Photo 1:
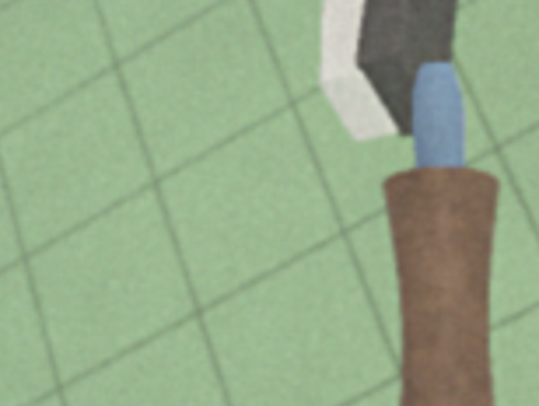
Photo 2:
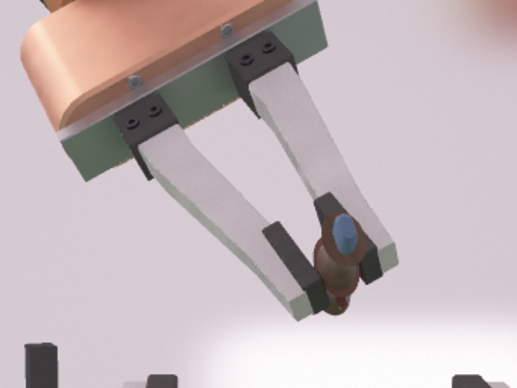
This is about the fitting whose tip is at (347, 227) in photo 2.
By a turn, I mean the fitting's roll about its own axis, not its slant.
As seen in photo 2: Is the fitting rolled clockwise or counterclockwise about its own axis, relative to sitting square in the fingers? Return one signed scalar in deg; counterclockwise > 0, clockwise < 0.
-13
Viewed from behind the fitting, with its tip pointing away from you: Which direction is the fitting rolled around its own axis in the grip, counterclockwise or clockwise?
counterclockwise
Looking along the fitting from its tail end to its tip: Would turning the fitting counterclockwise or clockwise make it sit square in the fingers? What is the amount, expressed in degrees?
clockwise, 13°
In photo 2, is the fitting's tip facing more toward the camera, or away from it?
toward
